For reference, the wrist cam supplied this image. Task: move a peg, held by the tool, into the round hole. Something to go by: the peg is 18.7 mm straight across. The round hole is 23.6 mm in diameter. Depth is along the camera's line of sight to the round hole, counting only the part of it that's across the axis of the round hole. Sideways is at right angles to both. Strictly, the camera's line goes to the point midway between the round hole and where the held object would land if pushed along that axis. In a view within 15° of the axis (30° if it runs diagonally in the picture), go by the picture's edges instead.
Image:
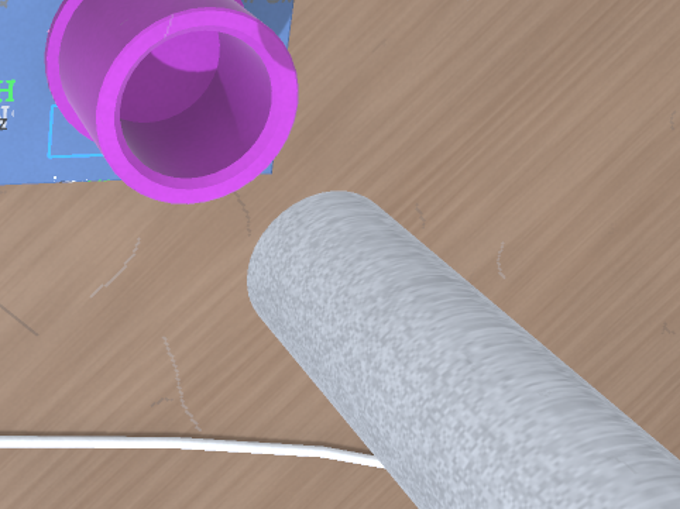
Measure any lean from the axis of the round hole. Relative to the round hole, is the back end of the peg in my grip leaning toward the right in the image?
Yes

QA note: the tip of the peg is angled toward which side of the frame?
Left

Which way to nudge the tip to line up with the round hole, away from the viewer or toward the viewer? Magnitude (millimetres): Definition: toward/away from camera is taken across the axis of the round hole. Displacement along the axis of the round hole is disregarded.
Toward, 2.4 mm

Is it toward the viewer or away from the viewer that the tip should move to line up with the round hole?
Toward

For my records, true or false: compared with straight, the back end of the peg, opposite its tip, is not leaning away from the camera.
False

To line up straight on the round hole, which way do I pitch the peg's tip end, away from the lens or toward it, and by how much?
Away from the lens, 4°
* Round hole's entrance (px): (199, 109)
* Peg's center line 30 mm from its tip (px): (497, 442)
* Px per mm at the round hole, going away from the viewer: 5.9
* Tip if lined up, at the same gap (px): (320, 241)
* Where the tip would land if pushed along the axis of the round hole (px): (200, 127)
